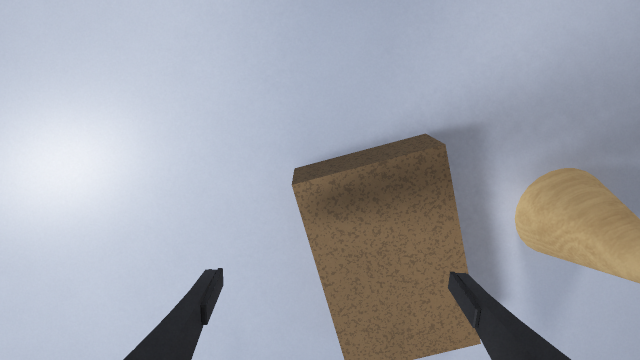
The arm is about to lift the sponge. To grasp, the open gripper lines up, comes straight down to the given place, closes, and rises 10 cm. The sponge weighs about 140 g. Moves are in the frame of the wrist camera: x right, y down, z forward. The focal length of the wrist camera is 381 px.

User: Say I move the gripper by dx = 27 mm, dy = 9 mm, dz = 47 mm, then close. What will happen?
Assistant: It's held firmly, and lifts cleanly.

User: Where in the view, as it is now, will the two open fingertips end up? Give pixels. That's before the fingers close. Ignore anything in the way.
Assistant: (310, 269) and (472, 271)
